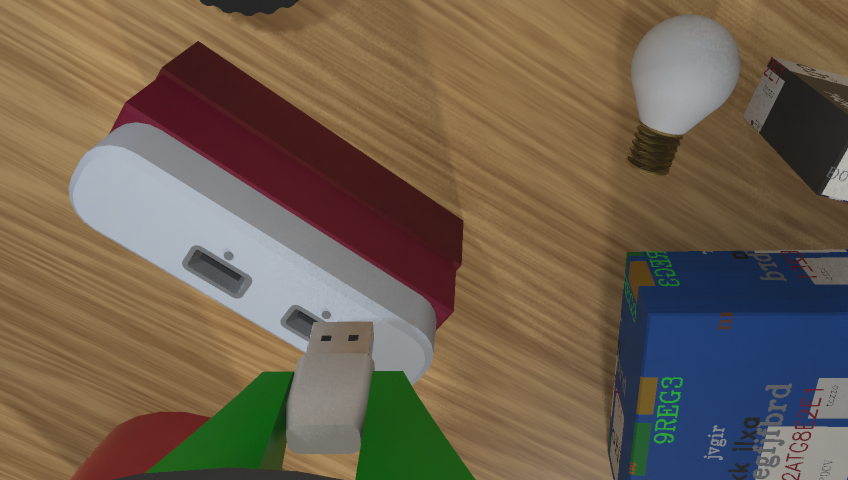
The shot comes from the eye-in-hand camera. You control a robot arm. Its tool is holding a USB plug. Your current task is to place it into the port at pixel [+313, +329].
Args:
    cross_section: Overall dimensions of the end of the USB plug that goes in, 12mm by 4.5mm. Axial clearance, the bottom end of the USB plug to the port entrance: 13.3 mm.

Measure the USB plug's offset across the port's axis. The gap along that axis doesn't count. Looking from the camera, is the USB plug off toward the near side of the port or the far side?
Near side
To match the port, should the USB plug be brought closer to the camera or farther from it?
Farther
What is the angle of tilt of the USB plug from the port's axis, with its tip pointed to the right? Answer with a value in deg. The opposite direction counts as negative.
-3
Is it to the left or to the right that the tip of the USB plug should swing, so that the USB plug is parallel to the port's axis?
right
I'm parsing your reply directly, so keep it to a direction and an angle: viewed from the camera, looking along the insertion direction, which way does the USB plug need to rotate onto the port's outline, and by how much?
clockwise 37°
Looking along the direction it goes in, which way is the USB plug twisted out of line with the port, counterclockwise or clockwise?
It's twisted 37° counterclockwise out of line.
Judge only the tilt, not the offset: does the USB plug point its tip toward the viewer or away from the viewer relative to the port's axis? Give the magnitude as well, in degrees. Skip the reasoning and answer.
1° away
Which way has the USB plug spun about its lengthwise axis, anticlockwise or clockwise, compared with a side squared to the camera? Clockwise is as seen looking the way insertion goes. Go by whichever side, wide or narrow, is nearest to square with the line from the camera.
anticlockwise
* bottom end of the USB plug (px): (344, 330)
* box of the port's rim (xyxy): [284, 308, 343, 350]
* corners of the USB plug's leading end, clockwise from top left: (313, 321), (373, 320), (374, 338), (315, 339)
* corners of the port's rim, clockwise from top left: (295, 308), (343, 336), (331, 350), (284, 322)
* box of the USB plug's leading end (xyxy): [313, 320, 374, 339]
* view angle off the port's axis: 38°
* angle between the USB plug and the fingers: 0°
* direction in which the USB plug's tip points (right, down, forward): [0.01, -0.49, 0.87]
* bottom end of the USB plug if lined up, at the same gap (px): (301, 367)
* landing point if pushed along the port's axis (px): (354, 293)
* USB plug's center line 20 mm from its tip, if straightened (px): (325, 396)
